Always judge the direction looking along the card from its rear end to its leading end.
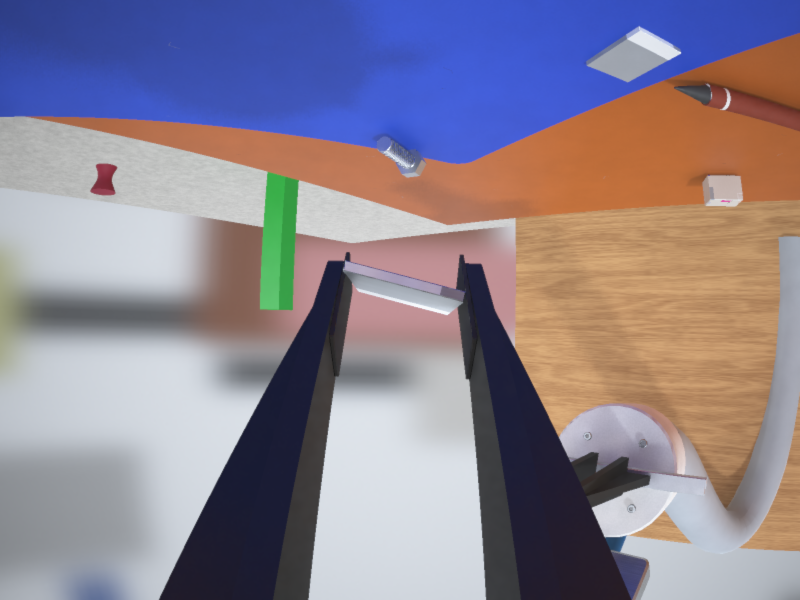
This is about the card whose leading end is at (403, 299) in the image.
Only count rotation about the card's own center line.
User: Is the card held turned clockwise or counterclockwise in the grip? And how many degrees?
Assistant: Clockwise, 14 degrees

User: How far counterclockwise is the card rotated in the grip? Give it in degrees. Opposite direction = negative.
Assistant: -14
